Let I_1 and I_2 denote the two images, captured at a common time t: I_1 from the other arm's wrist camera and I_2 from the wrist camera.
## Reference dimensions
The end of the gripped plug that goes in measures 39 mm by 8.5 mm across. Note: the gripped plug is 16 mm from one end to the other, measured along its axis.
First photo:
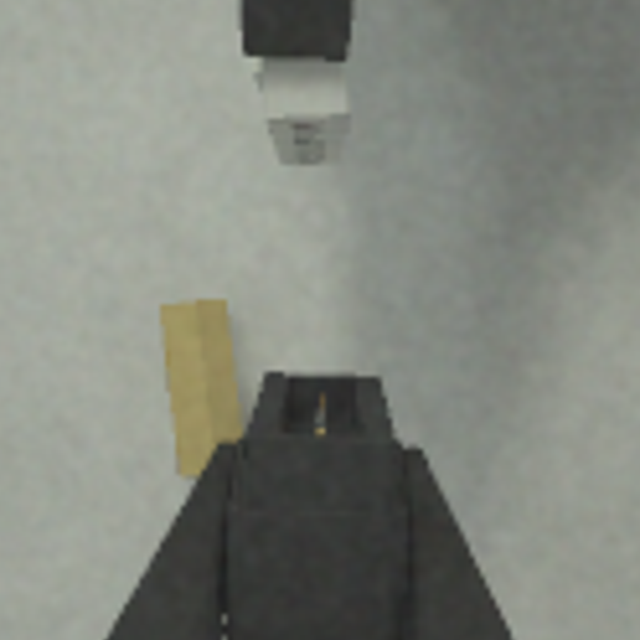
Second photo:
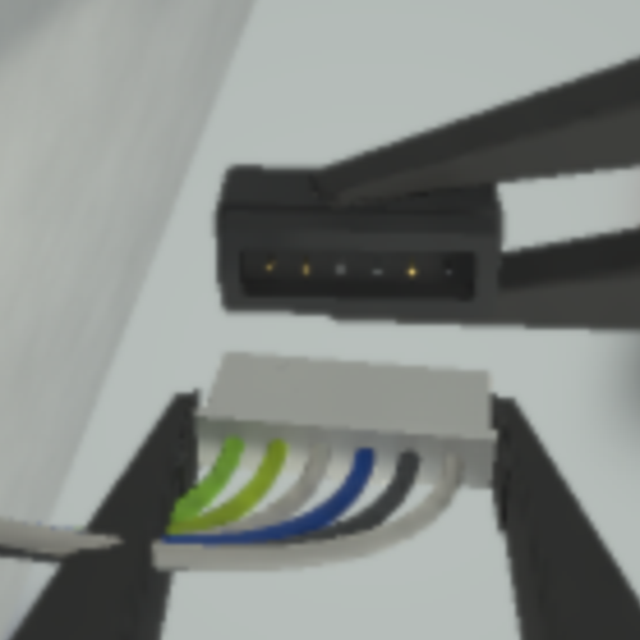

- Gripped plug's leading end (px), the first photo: (309, 144)
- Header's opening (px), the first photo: (321, 403)
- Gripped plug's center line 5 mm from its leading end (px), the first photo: (307, 100)
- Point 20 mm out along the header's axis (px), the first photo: (327, 233)
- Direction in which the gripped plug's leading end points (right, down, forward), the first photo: [0.06, 0.99, 0.09]
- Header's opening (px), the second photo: (359, 274)
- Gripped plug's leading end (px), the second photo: (356, 383)
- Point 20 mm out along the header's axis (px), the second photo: (359, 334)
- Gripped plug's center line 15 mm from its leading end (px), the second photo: (344, 450)
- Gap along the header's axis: 30.0 mm
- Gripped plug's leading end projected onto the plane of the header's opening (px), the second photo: (356, 287)
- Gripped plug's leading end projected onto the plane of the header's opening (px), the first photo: (301, 401)
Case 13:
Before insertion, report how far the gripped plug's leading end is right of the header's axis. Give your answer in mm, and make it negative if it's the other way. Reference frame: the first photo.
-2.4
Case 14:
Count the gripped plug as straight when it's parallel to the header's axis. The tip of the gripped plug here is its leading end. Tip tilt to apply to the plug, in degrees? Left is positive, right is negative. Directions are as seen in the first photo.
+5°
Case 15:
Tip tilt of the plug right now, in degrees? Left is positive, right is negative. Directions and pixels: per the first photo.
-5°
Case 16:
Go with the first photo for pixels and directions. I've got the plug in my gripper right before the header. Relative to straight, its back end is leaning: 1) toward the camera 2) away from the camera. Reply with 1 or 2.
2
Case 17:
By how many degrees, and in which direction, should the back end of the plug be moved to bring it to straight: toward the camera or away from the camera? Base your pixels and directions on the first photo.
6°, toward the camera
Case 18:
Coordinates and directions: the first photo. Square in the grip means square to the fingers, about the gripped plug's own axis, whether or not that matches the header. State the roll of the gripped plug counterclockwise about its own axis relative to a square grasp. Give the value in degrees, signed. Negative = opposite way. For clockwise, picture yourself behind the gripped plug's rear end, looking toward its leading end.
0
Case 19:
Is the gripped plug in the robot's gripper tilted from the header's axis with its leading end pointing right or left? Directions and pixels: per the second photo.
Right
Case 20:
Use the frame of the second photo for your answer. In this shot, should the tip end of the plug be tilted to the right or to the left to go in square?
It should be tilted to the left.
